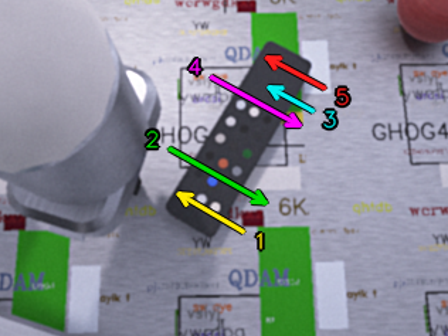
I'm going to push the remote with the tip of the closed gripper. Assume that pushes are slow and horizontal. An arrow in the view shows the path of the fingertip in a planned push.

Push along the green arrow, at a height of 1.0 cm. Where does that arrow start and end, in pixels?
From [170, 149] to [265, 202]

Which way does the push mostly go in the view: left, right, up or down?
right

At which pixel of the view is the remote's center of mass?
[241, 136]

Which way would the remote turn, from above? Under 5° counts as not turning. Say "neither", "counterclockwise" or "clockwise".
counterclockwise
